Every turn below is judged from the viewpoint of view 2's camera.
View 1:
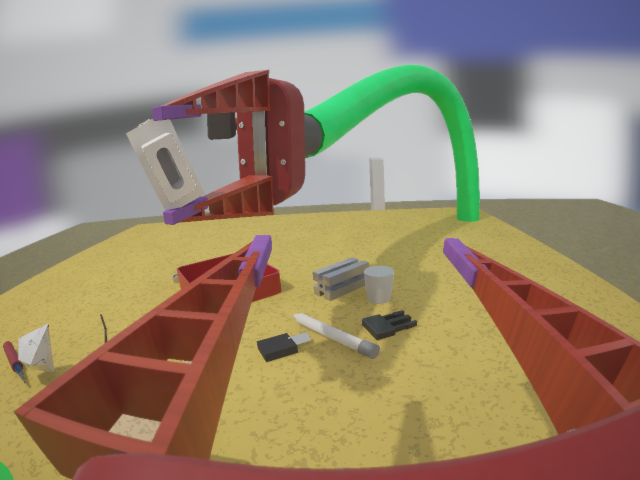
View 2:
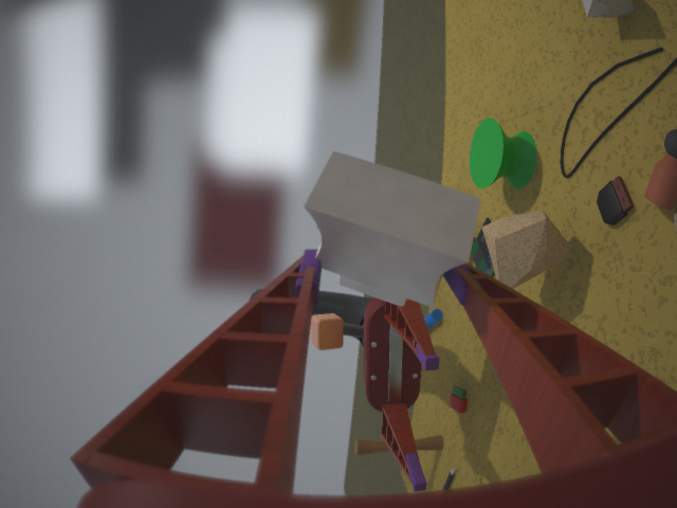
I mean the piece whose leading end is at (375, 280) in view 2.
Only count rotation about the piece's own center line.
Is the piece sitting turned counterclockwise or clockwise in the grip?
Clockwise

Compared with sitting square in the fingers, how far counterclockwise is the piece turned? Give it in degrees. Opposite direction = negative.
-20
